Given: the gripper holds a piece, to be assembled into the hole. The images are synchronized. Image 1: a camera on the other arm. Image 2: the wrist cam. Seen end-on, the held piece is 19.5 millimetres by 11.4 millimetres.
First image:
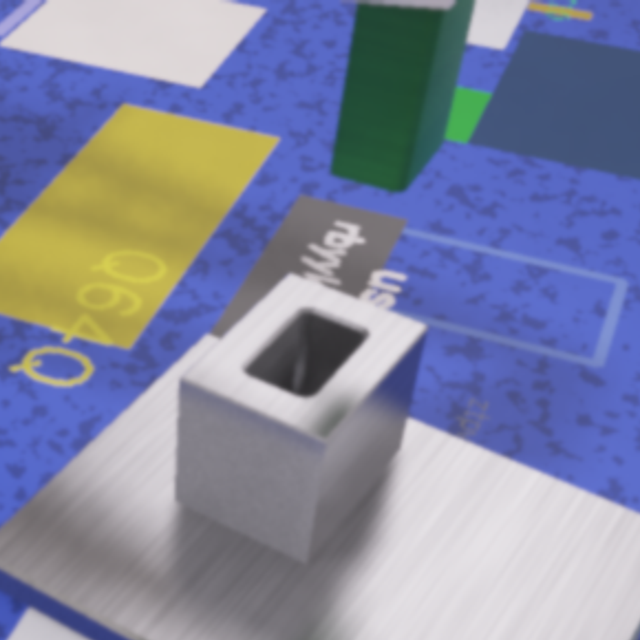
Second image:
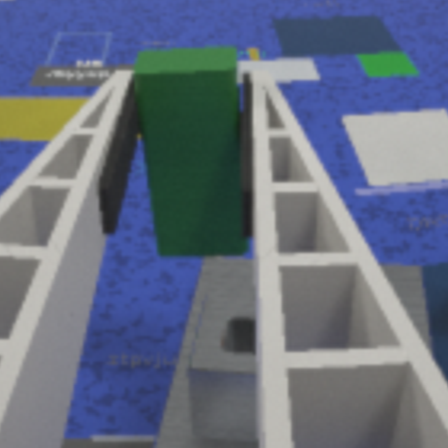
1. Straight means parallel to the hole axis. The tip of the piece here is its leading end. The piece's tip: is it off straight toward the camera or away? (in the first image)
Toward, by 3°.
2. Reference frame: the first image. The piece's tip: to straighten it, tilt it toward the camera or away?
Away, by 3°.
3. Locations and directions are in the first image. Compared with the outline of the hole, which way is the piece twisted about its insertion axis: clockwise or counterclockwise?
It's twisted counterclockwise.
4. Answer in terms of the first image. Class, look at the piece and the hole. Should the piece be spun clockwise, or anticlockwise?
clockwise
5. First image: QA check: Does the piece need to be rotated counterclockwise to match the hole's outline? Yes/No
No
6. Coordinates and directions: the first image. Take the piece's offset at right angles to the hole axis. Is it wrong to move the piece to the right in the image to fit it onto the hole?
Yes
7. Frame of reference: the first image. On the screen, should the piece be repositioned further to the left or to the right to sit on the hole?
It should be repositioned further to the left.
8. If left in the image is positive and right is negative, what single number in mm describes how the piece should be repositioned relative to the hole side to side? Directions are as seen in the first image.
+7.5 mm
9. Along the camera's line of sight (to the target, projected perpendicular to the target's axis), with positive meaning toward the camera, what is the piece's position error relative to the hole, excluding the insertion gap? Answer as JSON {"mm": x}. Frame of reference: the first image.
{"mm": -12.7}
